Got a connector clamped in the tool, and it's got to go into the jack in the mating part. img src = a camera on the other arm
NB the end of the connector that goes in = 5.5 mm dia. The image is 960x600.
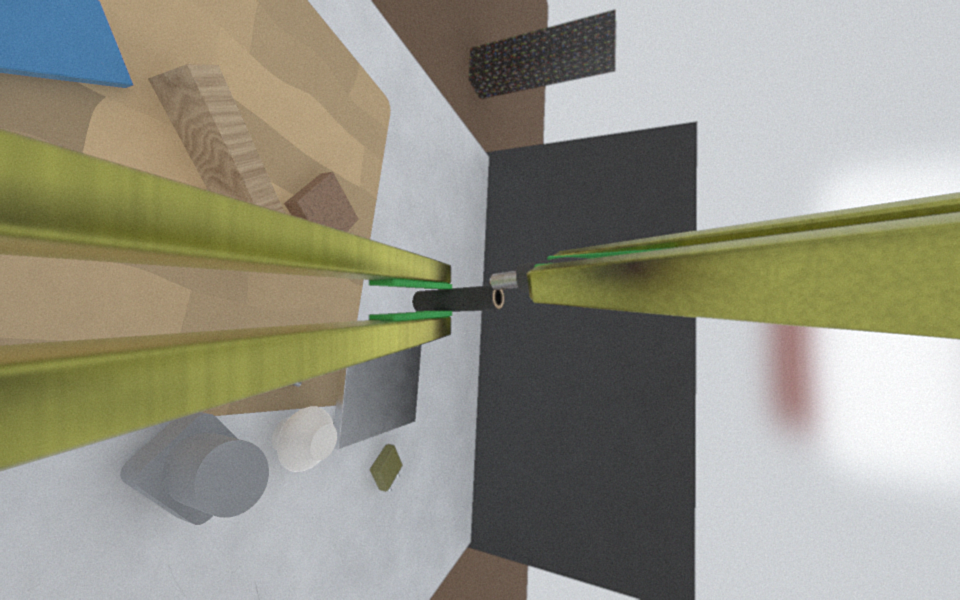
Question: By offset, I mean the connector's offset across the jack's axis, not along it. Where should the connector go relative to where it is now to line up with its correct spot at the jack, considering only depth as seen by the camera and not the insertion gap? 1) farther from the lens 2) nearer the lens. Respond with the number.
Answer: 1
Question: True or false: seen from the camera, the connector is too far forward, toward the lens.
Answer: True
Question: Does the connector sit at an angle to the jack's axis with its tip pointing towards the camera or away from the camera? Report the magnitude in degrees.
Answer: 1° away
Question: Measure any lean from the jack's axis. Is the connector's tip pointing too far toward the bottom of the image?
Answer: Yes
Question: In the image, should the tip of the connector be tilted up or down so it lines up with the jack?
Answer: up
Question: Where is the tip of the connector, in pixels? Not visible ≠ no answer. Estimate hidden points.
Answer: (493, 282)
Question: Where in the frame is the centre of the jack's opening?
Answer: (498, 297)
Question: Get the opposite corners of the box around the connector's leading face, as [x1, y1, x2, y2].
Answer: [489, 276, 495, 288]
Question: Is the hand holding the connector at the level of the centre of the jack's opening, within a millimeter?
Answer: yes
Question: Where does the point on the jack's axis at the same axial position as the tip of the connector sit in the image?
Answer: (499, 297)
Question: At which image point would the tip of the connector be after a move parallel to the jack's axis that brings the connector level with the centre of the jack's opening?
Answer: (492, 282)
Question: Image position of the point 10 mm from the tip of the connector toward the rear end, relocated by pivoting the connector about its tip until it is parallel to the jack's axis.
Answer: (520, 280)
